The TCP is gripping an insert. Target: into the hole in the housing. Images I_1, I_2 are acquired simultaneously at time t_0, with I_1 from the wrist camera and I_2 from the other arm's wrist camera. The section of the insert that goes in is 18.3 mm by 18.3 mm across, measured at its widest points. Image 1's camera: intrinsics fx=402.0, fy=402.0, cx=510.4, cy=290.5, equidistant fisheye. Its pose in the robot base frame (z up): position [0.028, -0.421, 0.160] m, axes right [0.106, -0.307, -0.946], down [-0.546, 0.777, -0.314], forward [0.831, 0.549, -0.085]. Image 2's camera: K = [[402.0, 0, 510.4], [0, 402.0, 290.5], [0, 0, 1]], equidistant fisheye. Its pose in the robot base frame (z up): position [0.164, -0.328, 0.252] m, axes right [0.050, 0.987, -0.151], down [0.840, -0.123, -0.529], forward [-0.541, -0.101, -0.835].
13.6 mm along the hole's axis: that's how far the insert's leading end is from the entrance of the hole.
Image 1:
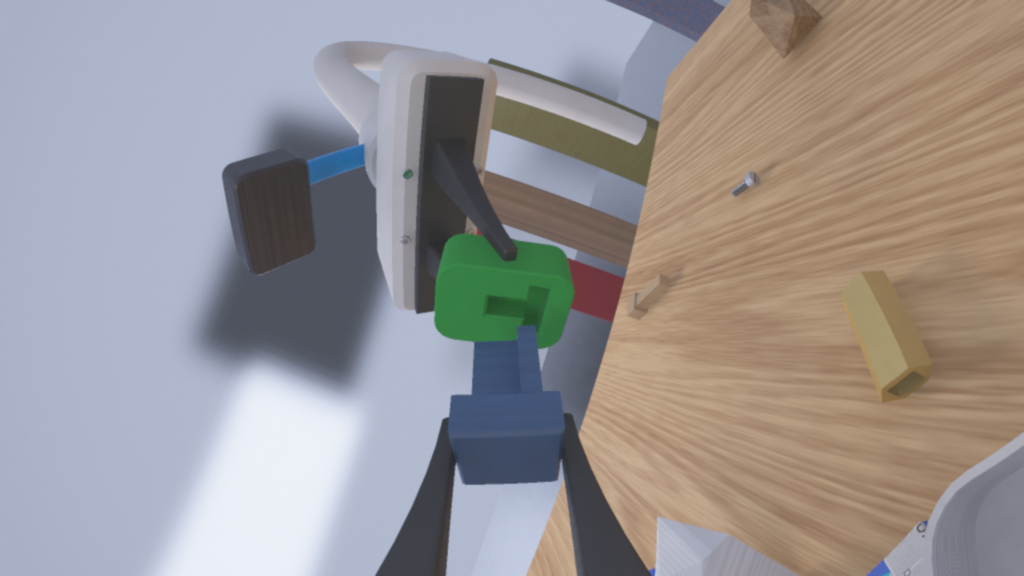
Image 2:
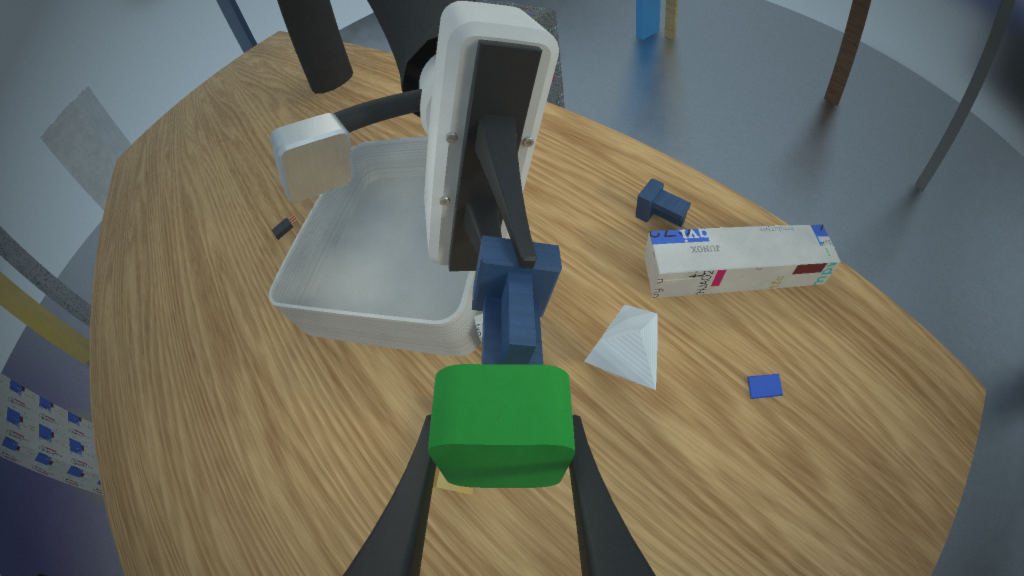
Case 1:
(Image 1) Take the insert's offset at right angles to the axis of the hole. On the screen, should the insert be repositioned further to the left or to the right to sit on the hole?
It should be repositioned further to the right.
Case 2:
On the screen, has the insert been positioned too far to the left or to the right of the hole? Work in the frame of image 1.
It has been positioned too far to the left.
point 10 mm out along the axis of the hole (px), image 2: (500, 377)
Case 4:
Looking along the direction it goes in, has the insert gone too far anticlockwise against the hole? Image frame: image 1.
Yes
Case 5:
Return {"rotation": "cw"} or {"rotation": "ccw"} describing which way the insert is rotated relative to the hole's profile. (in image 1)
{"rotation": "ccw"}
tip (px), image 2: (516, 362)
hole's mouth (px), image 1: (516, 310)
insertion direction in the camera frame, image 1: [0.00, -0.60, 0.80]
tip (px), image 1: (505, 349)
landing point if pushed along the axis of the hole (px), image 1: (505, 320)
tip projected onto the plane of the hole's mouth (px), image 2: (516, 405)
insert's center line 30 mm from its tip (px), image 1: (507, 431)
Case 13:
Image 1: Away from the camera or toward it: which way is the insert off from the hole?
away
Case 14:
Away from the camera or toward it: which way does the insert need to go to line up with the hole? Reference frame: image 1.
toward
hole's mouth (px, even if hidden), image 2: (499, 409)
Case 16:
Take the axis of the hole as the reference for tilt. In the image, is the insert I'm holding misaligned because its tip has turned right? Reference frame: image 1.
No
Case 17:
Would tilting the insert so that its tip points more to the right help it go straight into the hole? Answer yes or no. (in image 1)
yes
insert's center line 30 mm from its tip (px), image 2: (514, 284)
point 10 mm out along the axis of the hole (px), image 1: (516, 331)
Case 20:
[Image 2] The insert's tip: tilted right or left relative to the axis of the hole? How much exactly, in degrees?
right, 1°
